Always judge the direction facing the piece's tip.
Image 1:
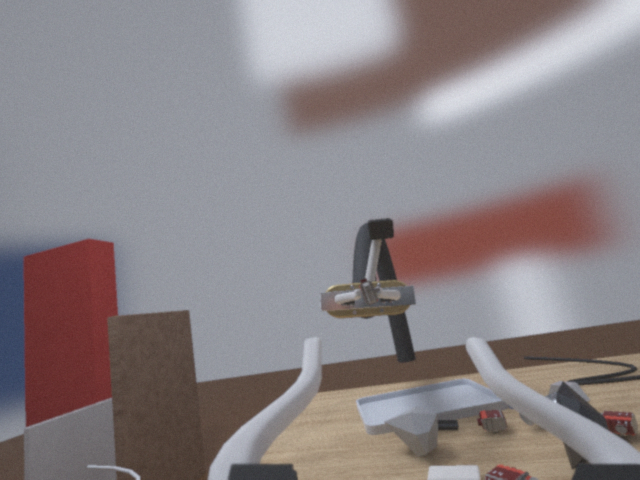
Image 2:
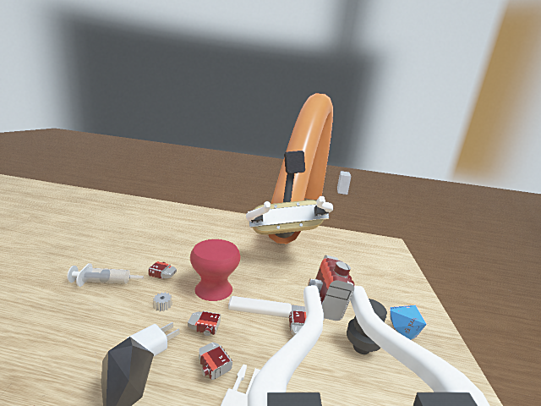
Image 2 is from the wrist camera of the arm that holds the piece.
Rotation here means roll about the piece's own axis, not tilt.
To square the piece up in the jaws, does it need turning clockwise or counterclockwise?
clockwise
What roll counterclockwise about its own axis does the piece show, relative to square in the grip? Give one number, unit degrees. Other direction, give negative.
15
